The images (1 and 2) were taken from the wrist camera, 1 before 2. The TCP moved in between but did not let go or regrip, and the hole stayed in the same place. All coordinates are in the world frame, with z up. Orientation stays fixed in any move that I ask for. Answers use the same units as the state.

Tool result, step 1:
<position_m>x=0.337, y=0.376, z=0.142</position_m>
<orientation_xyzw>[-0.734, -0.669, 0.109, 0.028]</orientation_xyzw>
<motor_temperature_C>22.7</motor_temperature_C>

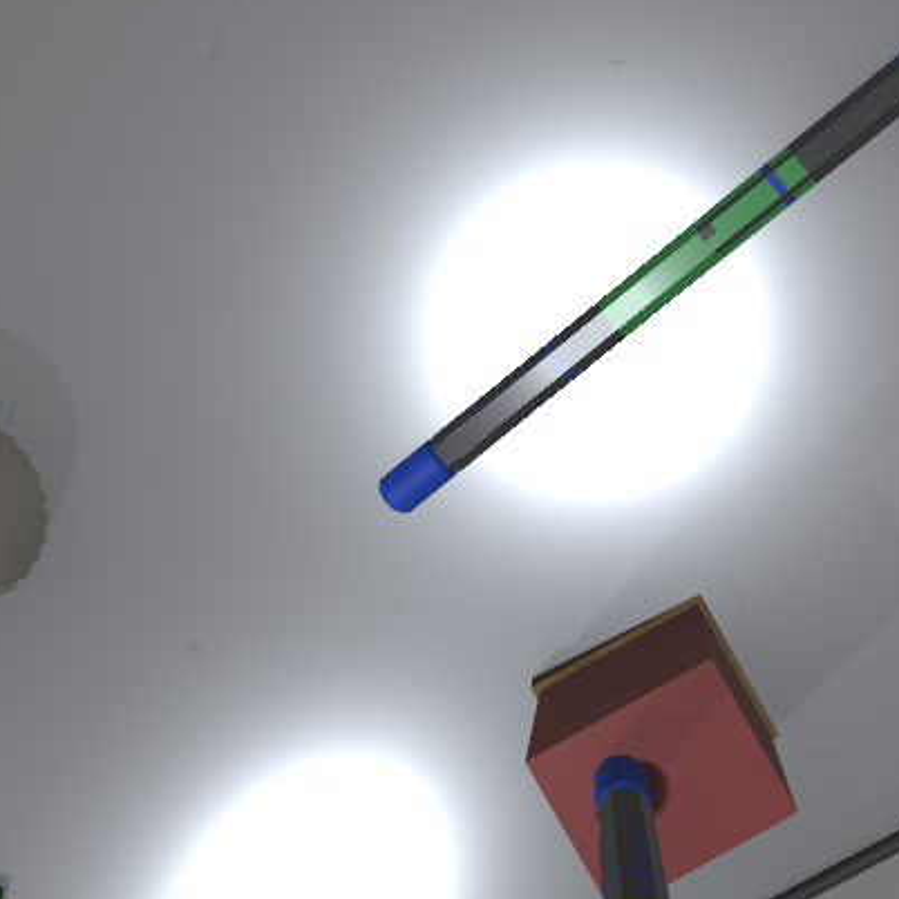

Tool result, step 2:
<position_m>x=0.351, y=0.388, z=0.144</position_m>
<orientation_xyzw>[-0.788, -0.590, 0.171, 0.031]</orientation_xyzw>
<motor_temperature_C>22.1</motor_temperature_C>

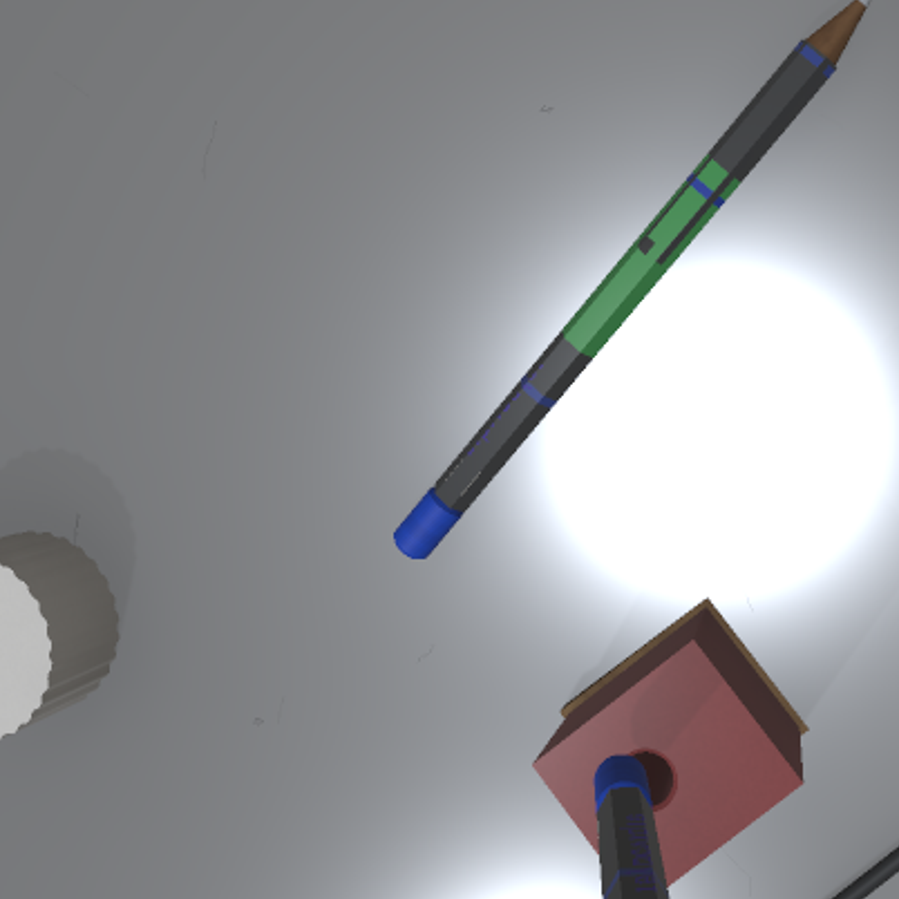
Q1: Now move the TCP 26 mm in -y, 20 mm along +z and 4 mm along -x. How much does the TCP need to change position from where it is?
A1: x=-0.004, y=-0.026, z=0.020
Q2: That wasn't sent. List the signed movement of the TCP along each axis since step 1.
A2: x=0.014, y=0.012, z=0.002
